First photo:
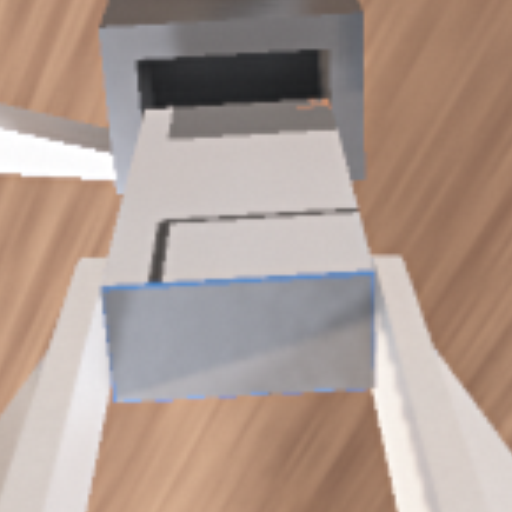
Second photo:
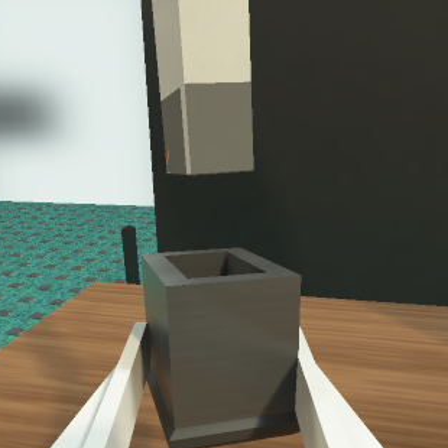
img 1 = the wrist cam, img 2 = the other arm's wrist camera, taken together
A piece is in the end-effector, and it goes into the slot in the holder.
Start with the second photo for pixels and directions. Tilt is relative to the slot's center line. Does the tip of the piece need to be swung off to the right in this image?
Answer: No.
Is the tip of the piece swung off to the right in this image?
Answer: Yes.
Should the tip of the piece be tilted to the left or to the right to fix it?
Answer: The tip should be tilted to the left.
